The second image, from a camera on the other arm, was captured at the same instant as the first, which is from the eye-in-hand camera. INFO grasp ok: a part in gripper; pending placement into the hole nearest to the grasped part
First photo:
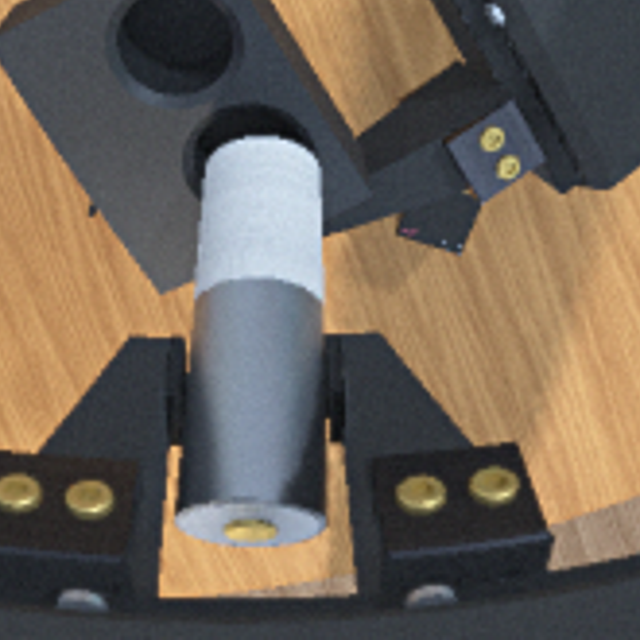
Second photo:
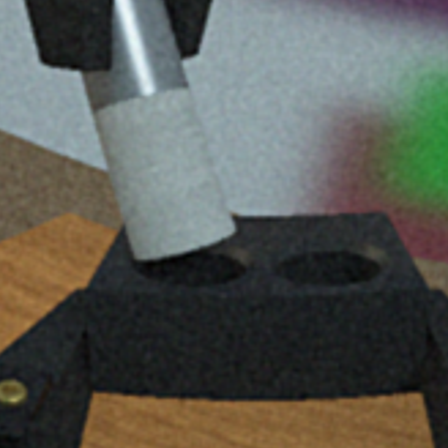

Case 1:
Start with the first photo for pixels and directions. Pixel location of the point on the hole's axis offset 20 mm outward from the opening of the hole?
(249,214)
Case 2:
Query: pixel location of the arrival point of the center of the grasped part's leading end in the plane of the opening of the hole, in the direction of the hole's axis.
(262,162)
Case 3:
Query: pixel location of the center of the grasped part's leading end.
(262,172)
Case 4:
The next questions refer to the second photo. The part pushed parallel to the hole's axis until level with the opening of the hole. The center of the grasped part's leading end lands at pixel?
(186,265)
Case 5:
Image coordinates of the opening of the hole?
(193,261)
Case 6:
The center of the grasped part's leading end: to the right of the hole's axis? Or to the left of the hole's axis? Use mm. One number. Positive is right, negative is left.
-1.3
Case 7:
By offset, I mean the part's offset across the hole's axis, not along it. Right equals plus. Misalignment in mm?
-1.3 mm
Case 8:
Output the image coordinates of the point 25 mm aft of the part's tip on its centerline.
(149,131)
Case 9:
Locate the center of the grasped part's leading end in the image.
(186,246)
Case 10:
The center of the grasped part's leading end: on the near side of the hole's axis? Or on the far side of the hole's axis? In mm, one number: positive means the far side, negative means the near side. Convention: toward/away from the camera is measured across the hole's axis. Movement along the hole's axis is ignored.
-2.0
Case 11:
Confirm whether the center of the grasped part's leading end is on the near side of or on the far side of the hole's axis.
Near side
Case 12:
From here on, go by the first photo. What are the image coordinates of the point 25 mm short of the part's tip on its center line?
(259,281)
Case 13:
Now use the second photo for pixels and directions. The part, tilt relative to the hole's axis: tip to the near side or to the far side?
Near side
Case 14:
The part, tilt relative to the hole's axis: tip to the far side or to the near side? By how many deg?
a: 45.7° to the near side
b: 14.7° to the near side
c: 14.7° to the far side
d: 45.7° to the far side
b
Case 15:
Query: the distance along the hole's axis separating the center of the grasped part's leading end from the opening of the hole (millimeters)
4.3
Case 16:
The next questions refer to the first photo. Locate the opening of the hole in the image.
(249,163)
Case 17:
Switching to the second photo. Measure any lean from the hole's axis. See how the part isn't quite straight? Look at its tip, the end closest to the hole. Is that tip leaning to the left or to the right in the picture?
Right
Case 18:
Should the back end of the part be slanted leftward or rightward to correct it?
It should be slanted rightward.
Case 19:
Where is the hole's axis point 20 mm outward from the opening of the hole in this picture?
(191,171)
